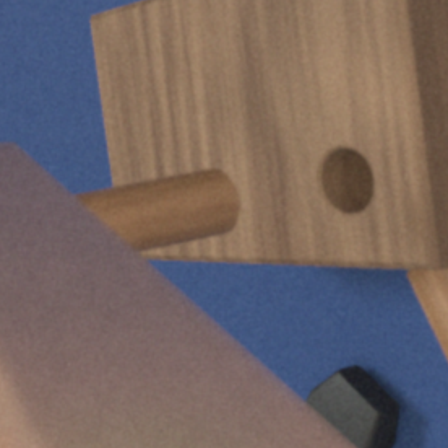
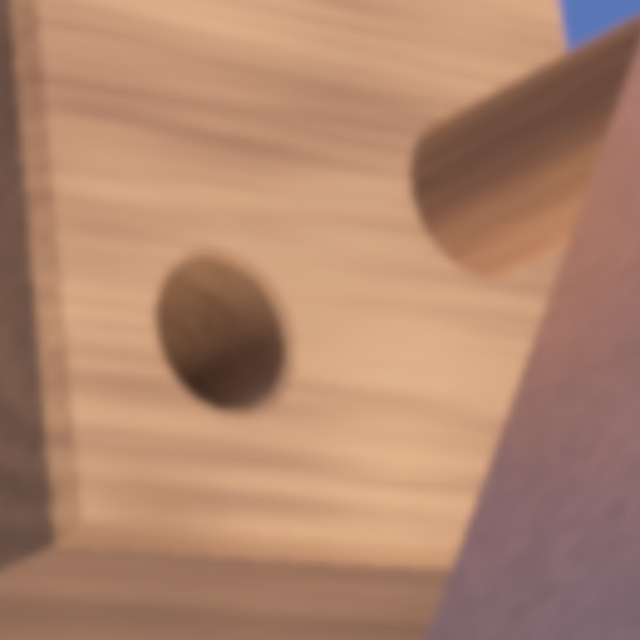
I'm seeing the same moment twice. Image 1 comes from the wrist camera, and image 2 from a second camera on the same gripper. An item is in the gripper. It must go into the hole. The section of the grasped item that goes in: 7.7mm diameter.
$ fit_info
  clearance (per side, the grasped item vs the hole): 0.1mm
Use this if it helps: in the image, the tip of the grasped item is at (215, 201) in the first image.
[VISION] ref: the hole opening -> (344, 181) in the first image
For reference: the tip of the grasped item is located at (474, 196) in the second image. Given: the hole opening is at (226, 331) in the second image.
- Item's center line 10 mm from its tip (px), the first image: (143, 216)
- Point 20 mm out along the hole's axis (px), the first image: (206, 207)
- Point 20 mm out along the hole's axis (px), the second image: (496, 194)
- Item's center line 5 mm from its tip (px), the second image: (547, 160)
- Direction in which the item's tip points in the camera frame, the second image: [-0.65, 0.40, 0.65]
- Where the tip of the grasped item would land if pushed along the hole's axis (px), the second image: (232, 320)
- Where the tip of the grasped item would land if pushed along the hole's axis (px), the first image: (340, 178)
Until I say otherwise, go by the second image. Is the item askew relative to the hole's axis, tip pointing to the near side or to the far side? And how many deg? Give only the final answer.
Far side, 1°
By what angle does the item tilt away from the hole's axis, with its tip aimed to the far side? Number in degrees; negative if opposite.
1
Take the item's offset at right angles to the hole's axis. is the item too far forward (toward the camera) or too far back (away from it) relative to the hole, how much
too far back, 0.7 mm
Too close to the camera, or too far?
Too far.
